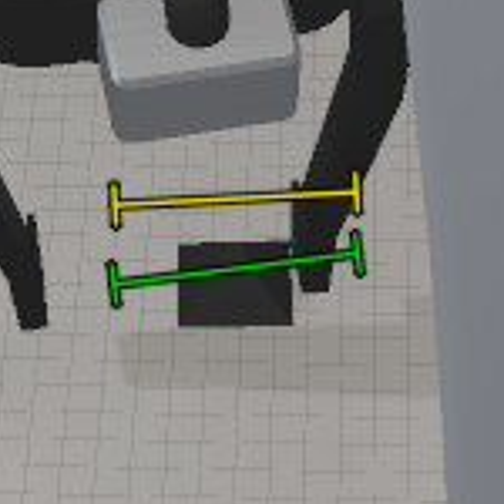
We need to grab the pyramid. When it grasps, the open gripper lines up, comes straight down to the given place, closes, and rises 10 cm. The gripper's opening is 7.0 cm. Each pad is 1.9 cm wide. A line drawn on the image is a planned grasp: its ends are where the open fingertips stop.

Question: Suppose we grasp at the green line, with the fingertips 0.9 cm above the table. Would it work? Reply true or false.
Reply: false
